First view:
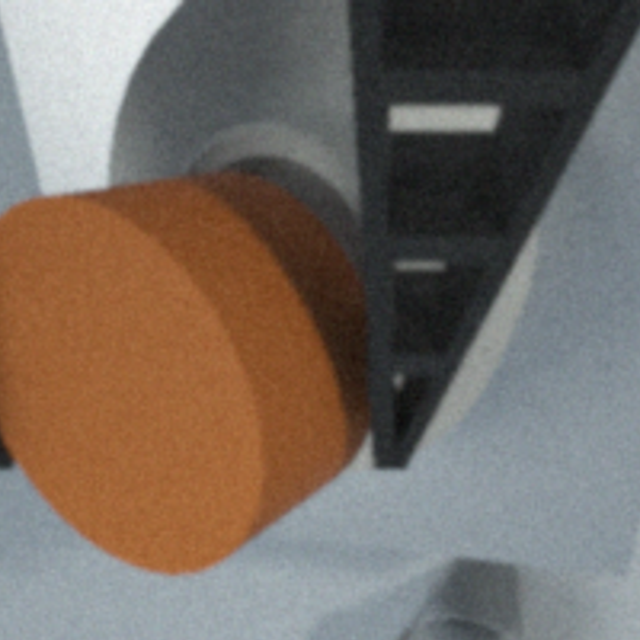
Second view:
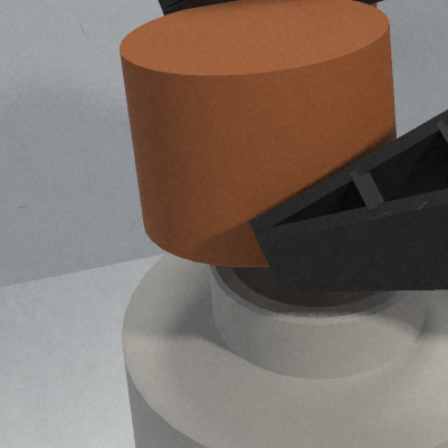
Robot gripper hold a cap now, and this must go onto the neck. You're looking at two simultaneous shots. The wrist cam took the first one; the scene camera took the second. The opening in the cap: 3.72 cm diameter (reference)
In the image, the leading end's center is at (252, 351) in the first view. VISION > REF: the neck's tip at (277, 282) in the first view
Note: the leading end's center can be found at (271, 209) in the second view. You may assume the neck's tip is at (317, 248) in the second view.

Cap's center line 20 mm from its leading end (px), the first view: (165, 388)
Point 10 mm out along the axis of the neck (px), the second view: (316, 199)
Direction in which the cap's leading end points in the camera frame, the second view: [0.10, 0.94, 0.34]
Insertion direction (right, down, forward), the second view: [0.05, 0.84, 0.53]
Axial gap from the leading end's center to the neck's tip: 8.6 mm
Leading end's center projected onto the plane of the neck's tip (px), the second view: (273, 251)
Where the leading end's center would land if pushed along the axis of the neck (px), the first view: (271, 335)

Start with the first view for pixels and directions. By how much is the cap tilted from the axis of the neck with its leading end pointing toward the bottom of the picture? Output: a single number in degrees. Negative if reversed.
1

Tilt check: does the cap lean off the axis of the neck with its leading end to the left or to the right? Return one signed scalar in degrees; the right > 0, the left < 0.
13

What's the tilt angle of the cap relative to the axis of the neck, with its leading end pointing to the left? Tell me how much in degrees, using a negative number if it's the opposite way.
-13

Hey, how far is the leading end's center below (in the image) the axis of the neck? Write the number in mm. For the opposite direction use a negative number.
7.2
